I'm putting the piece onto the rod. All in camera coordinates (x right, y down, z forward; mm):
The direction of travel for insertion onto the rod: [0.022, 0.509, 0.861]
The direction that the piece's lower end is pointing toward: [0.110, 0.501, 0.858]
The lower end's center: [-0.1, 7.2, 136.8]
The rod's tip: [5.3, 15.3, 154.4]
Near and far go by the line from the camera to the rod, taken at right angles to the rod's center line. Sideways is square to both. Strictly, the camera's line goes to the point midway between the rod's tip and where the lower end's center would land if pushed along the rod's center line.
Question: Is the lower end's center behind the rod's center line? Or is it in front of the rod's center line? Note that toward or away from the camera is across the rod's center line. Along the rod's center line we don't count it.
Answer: in front
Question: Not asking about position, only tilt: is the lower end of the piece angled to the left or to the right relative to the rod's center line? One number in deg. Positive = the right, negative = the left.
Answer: 5
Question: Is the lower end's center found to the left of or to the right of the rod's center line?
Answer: left
